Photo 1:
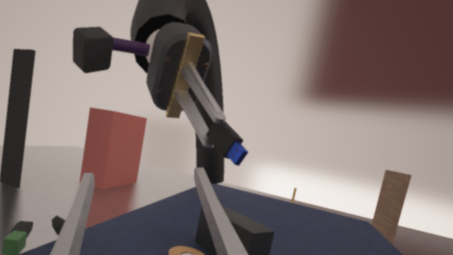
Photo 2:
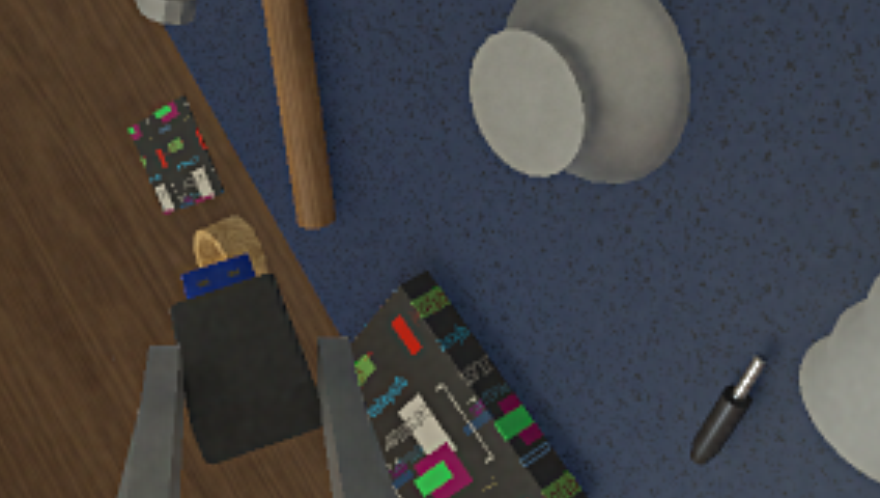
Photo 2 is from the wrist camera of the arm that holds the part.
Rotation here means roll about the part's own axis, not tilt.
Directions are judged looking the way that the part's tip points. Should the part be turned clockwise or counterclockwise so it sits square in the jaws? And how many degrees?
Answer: clockwise, 14°
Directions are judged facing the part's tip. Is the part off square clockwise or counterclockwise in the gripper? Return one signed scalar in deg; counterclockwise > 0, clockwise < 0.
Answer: -14
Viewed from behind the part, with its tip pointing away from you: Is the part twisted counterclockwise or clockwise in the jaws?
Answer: counterclockwise
